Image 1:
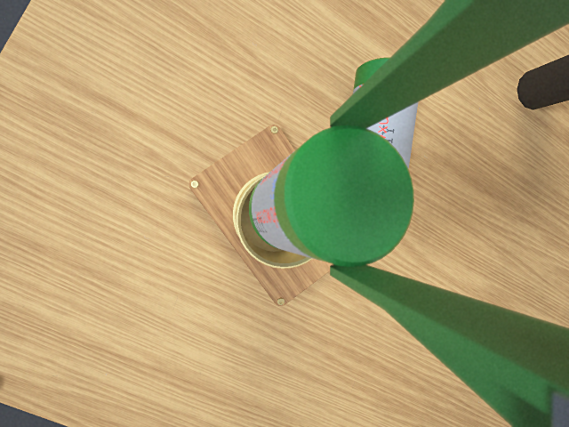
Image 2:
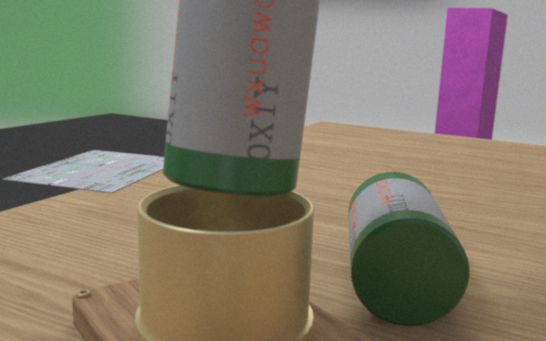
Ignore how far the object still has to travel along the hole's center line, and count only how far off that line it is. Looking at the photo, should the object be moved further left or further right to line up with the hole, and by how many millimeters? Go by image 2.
Further left, 1.0 mm

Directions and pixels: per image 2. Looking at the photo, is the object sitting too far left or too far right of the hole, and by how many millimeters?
Too far right, 1.0 mm

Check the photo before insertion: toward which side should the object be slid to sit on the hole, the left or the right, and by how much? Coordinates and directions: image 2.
The left, 1.0 mm

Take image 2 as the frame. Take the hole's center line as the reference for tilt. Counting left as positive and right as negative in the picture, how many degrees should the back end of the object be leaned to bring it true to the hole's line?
5°

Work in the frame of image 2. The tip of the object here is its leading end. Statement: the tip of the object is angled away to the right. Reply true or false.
false

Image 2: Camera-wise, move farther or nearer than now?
Nearer

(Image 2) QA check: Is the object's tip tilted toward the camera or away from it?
The tip is tilted 6° toward the camera.

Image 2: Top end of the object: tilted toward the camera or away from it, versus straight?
Away
